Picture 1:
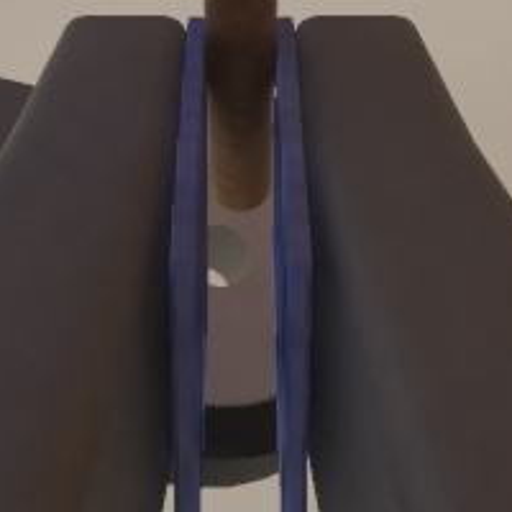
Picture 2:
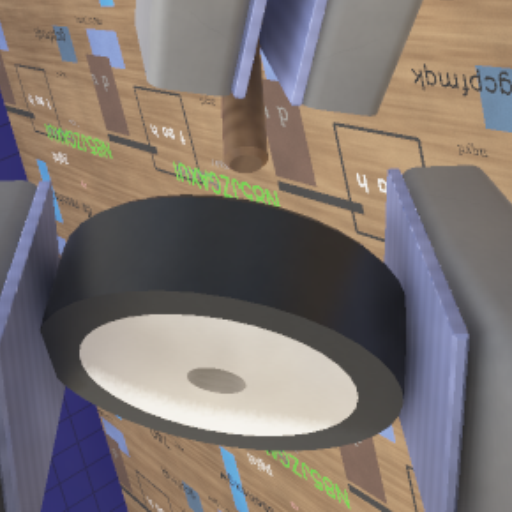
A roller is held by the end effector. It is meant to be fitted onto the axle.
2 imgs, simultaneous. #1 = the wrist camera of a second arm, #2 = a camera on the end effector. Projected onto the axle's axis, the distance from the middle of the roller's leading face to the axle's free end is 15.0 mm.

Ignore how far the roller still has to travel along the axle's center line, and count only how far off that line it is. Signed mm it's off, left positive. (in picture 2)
2.2 mm

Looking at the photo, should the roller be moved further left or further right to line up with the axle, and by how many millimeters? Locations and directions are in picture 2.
Further right, 2.2 mm
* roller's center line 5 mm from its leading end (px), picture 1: (210, 275)
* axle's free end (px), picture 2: (246, 164)
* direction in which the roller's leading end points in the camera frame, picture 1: [0.18, -0.58, -0.79]
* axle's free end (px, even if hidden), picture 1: (240, 187)

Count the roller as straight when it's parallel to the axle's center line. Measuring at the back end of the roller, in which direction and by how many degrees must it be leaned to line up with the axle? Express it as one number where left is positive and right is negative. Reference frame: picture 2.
-11°
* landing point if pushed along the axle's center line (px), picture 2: (227, 166)
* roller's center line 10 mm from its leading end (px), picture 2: (216, 378)
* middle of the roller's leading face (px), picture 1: (219, 255)
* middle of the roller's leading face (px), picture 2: (232, 286)
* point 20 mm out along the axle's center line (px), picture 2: (255, 328)
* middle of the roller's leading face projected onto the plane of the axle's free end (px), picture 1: (217, 177)
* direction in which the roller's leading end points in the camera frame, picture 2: [0.17, -0.77, 0.62]
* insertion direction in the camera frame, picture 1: [0.00, -0.63, -0.78]
